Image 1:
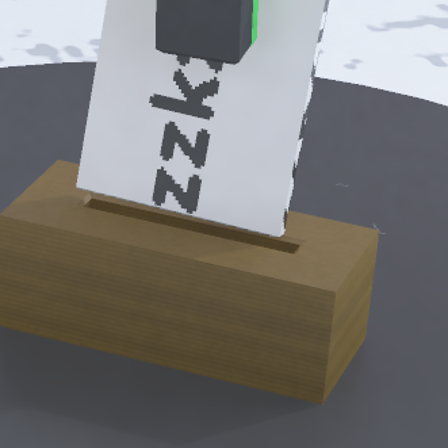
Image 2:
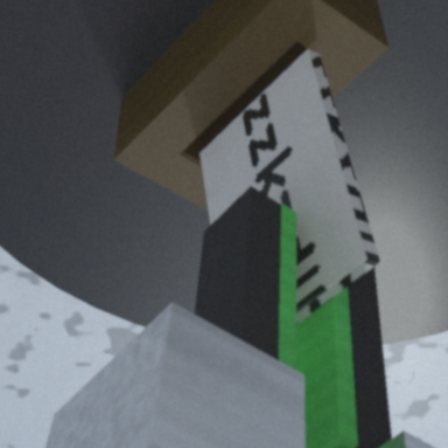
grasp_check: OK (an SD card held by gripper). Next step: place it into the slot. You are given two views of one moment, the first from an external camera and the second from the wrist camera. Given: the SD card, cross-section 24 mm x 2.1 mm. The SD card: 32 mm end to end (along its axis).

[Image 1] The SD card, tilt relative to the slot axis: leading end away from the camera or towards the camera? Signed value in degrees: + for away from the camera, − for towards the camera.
-10
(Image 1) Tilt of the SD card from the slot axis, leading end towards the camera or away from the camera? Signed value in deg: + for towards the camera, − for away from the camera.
10
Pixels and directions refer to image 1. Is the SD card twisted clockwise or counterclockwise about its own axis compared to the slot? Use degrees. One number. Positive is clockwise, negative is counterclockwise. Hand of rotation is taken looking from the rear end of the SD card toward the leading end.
-2
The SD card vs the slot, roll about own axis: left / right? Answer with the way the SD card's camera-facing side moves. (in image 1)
right
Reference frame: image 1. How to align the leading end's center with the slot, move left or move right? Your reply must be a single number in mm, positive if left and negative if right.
-1
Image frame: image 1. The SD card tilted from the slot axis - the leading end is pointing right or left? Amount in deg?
5° left
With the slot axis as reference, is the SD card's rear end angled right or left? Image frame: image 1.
right
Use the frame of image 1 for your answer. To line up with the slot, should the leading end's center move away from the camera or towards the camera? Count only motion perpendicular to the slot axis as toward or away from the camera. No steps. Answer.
towards
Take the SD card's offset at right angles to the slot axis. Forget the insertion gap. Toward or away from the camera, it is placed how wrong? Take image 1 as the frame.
Too far away from the camera
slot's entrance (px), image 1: (190,222)
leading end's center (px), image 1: (179,211)
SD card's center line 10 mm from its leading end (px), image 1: (194,125)
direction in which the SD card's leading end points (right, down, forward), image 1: [-0.16, 0.94, 0.31]
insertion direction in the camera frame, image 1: [-0.07, 0.88, 0.47]
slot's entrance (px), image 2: (246,106)
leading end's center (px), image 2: (257,104)
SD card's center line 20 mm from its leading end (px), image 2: (283,226)
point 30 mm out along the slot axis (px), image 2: (253,278)
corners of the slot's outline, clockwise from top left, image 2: (183,153), (297,43), (314,55), (199,162)
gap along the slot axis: 1 mm
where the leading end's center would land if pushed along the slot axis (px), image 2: (256,101)
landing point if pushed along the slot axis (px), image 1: (178,217)
